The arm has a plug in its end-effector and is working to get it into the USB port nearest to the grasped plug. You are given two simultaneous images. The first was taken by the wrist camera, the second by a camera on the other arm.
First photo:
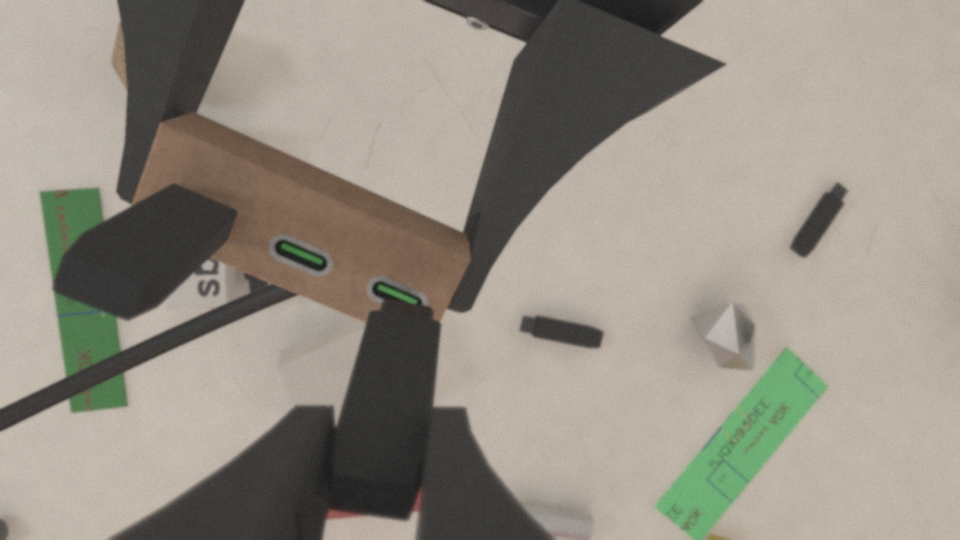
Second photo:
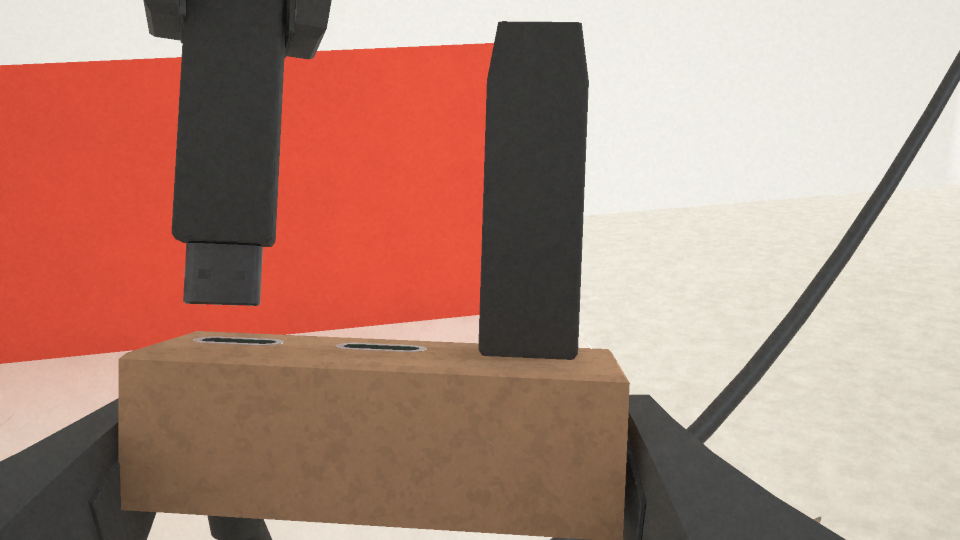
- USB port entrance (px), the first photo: (397, 296)
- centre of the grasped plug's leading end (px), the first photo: (407, 308)
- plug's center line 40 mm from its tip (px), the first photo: (373, 484)
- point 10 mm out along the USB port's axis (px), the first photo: (393, 319)
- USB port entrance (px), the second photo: (238, 341)
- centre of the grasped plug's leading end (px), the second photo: (221, 304)
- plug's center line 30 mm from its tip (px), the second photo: (235, 44)
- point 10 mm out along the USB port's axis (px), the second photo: (239, 252)
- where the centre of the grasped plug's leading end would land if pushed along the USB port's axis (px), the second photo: (221, 340)
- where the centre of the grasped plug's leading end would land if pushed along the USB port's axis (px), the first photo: (408, 299)
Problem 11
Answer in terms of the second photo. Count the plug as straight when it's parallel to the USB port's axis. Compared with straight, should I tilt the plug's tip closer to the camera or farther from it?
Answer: Farther from the camera.
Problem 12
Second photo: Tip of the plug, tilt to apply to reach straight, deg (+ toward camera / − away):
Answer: -7.2°
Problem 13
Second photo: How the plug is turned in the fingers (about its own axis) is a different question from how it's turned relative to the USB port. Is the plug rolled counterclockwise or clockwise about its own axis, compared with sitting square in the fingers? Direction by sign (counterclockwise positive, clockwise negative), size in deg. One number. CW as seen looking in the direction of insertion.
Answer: -10.0
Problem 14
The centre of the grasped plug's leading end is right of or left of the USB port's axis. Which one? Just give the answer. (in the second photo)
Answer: left
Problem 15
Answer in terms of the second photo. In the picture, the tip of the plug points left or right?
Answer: left
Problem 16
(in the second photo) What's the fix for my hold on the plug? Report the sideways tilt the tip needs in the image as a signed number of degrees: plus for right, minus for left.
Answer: 2.2°
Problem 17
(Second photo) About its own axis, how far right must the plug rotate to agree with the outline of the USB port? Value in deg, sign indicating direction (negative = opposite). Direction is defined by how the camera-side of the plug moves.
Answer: -14.8
